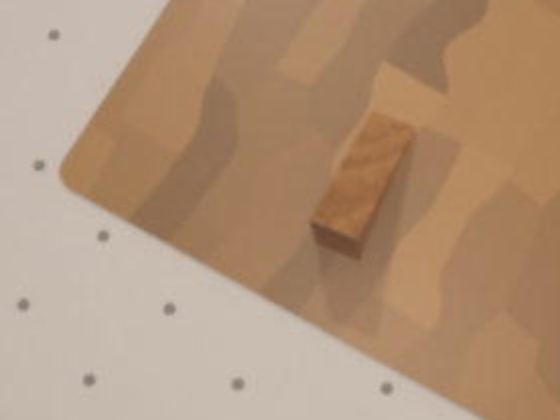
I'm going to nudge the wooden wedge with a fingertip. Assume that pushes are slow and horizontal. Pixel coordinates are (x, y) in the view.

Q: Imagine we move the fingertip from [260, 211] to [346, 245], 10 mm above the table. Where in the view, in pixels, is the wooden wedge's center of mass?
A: [357, 196]

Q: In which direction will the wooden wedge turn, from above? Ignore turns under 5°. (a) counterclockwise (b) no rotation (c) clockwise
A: a
